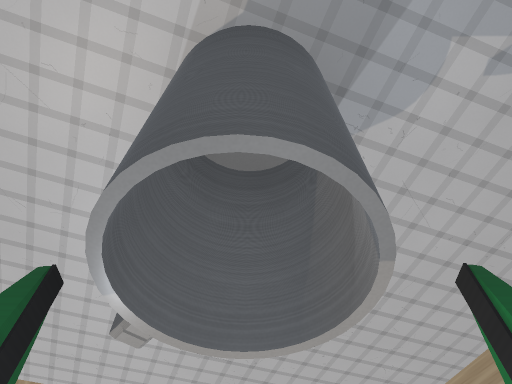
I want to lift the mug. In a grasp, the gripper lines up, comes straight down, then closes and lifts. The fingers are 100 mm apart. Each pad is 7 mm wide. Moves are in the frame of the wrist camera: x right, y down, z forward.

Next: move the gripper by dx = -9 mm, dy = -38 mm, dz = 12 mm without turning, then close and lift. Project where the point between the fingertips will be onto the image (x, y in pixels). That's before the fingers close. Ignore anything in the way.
(227, 128)

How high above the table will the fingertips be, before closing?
62 mm

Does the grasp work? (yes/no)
yes

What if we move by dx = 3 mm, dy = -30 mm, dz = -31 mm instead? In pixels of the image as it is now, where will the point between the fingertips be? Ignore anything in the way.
(277, 131)
